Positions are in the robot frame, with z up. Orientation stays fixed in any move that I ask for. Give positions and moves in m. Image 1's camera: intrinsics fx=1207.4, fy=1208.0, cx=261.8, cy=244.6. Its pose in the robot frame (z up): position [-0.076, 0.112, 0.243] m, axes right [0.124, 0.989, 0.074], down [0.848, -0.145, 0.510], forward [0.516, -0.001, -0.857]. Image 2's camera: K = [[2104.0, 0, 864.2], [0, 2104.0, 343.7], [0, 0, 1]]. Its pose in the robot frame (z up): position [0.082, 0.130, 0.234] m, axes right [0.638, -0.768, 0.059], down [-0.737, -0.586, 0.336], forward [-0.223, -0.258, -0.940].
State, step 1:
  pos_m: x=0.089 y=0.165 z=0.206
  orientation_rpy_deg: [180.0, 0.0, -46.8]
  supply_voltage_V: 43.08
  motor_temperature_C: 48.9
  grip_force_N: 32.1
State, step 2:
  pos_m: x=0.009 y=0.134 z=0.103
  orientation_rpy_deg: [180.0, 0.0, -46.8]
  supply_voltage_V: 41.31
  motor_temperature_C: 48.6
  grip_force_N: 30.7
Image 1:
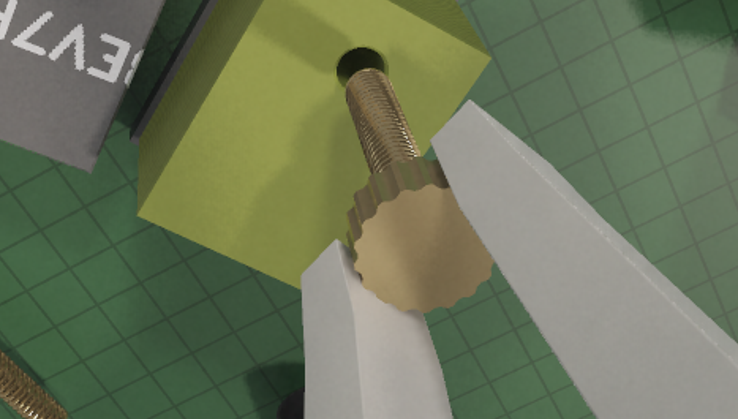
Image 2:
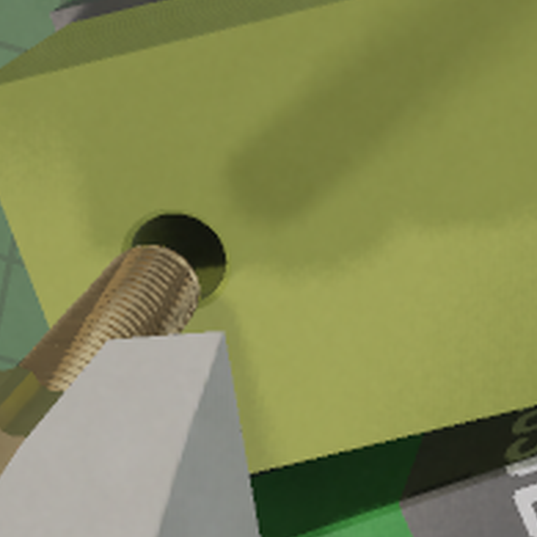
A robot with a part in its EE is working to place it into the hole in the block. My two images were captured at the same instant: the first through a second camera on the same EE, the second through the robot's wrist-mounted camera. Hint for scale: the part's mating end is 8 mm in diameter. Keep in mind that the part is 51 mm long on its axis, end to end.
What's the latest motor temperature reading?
48.6 C

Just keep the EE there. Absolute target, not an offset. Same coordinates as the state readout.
x=0.009 y=0.134 z=0.103

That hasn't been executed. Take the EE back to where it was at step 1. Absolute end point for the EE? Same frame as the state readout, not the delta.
x=0.089 y=0.165 z=0.206
